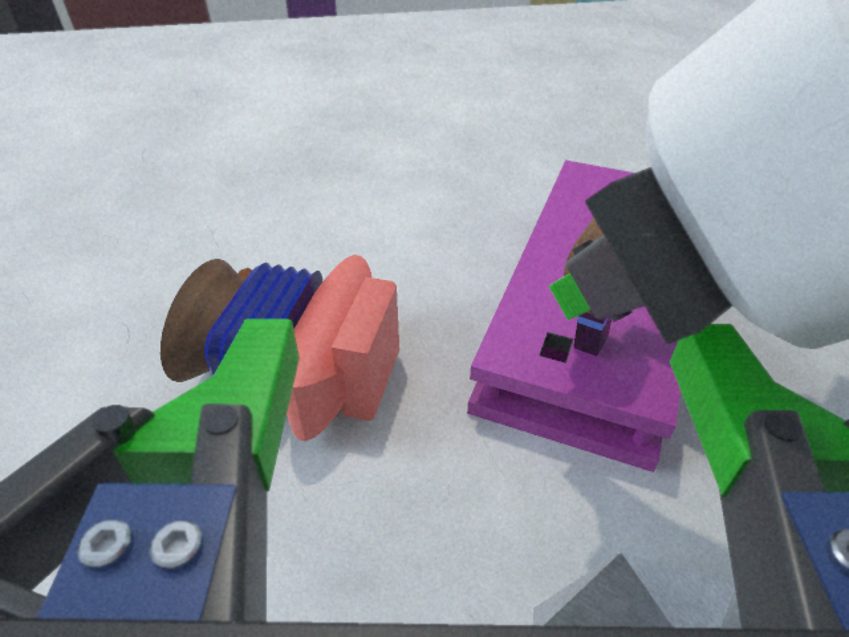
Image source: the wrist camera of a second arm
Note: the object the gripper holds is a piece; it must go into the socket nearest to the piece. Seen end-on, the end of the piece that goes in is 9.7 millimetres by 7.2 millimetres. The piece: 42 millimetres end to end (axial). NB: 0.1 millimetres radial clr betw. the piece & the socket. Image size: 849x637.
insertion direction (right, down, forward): [0.00, 0.72, 0.69]
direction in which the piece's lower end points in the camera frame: [0.07, 0.73, 0.68]
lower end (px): [591, 342]

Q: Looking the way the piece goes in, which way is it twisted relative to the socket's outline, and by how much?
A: Clockwise, 10°

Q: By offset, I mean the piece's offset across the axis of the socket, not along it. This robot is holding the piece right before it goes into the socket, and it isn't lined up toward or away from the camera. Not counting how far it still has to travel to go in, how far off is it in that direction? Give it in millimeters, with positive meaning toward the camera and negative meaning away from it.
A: -4.7 mm
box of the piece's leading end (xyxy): [574, 329, 607, 356]
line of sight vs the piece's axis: 45 deg
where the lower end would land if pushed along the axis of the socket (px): [590, 343]

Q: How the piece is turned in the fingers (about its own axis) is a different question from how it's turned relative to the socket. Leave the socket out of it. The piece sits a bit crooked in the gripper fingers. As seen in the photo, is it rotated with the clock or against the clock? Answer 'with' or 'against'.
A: against
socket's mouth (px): [556, 347]
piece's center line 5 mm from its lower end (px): [593, 330]
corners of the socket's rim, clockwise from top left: [548, 332], [572, 339], [565, 362], [540, 355]
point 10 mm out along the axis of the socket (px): [561, 323]
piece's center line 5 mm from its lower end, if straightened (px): [594, 330]
